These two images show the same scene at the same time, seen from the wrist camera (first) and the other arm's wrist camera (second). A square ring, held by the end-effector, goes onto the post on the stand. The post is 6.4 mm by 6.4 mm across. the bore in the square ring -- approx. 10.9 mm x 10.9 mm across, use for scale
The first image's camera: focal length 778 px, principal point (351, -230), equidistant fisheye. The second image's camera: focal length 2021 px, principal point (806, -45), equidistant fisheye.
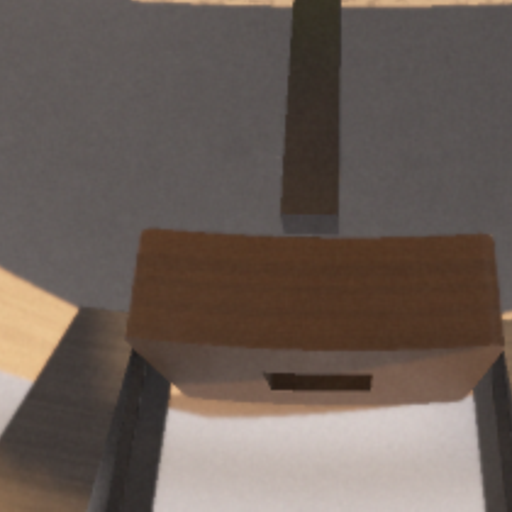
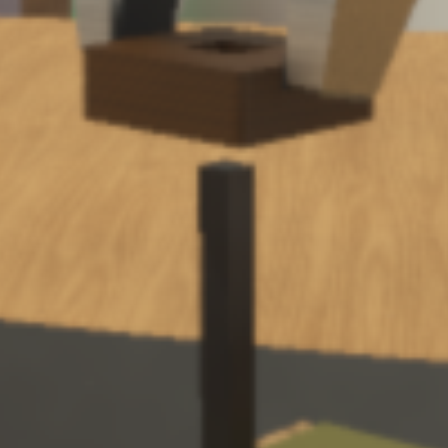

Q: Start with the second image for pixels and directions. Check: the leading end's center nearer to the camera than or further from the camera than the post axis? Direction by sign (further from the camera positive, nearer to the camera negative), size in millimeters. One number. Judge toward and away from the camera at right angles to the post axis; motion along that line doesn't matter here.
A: -2
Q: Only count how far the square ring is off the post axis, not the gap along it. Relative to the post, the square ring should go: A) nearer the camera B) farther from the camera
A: B
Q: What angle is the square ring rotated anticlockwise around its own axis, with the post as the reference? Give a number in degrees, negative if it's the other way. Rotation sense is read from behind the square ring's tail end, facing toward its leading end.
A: 0
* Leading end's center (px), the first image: (320, 287)
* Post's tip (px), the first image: (310, 224)
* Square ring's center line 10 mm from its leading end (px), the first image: (319, 370)
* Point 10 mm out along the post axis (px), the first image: (307, 304)
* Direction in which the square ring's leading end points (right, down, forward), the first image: [0.00, -0.57, 0.82]
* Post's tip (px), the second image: (226, 164)
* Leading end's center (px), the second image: (228, 119)
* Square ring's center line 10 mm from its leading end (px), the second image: (229, 56)
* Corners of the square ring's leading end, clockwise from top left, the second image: (77, 119), (217, 93), (377, 119), (241, 150)
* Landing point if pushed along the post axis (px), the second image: (228, 167)
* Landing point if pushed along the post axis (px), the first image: (322, 228)
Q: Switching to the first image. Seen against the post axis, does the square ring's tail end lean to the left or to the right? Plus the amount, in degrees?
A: 0°
